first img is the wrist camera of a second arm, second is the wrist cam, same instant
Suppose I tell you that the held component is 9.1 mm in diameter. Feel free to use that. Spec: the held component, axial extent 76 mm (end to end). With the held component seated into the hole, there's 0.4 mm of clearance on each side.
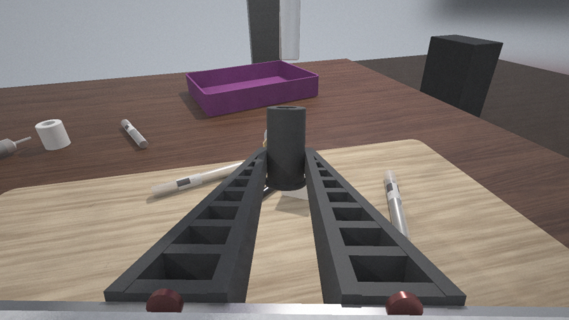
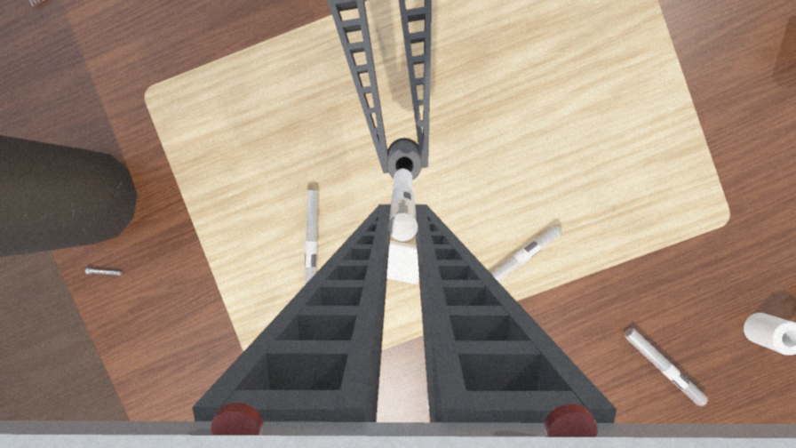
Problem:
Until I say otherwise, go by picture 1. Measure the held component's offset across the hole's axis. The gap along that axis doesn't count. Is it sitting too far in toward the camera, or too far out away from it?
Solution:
Too far out away from it

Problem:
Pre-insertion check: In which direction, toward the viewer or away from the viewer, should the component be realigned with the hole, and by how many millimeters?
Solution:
Toward the viewer, 2.0 mm

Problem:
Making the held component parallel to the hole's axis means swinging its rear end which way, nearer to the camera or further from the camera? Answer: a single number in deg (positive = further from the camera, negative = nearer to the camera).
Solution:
0.0
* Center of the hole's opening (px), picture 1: (286, 107)
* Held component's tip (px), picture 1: (289, 59)
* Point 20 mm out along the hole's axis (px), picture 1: (286, 62)
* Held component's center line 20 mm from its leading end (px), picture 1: (289, 12)
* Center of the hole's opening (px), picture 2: (404, 165)
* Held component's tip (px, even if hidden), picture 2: (402, 177)
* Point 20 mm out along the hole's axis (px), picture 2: (404, 172)
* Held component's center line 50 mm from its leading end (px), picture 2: (402, 204)
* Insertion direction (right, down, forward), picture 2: [0.01, -0.31, 0.95]
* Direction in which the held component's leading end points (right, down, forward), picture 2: [0.01, -0.31, 0.95]
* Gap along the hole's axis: 21.4 mm
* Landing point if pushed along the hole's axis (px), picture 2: (402, 169)
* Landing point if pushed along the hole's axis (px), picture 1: (288, 107)
